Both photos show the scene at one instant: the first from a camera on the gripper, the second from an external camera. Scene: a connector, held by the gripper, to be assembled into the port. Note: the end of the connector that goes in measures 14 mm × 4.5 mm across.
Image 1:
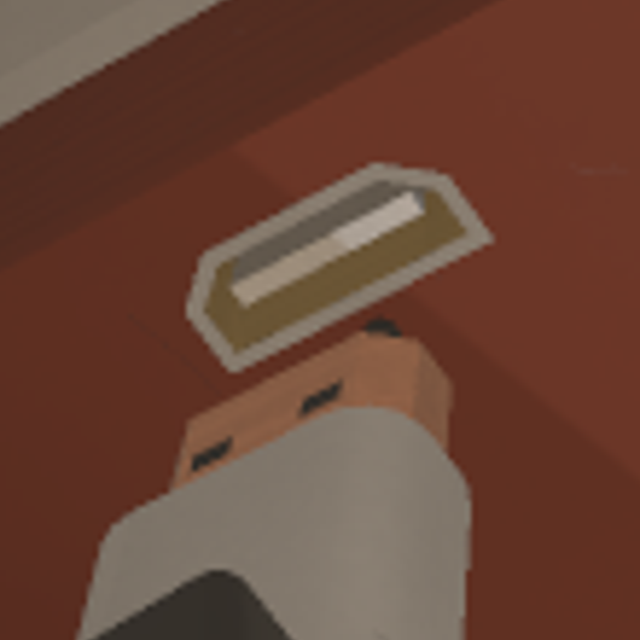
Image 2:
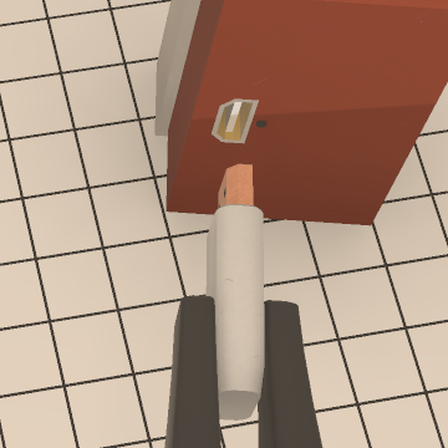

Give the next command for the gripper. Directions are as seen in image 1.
It's lined up and straight, so slide it straight in.
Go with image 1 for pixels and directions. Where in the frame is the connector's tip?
[301, 408]
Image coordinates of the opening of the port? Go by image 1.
[324, 258]
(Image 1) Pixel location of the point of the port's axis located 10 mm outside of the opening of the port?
[305, 370]
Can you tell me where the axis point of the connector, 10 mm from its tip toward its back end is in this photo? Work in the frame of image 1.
[281, 541]
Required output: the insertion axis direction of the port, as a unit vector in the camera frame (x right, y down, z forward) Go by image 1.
[0.13, -0.36, 0.92]
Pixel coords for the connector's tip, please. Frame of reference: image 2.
[234, 181]
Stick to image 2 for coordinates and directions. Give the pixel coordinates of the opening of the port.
[233, 121]
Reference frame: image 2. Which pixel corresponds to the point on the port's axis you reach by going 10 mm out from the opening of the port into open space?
[233, 167]
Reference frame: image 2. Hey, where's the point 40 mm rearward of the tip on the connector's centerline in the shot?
[234, 381]
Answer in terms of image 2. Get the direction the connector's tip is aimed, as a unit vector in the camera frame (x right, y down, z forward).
[0.06, -0.91, 0.41]
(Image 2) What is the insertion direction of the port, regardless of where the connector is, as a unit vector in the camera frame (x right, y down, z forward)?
[0.07, -0.91, 0.40]
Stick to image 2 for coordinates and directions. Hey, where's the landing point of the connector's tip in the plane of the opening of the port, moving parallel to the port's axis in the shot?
[234, 121]
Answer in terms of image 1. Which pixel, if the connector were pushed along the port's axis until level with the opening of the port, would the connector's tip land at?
[326, 261]
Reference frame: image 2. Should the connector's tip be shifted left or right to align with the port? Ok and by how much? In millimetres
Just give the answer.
left, 0.2 mm
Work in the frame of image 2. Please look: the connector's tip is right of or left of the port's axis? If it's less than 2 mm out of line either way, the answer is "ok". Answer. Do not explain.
ok
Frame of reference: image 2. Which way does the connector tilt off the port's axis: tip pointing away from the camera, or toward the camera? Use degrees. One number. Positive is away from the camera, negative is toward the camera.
0.2
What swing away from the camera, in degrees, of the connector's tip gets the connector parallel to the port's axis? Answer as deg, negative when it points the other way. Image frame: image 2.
-0.2
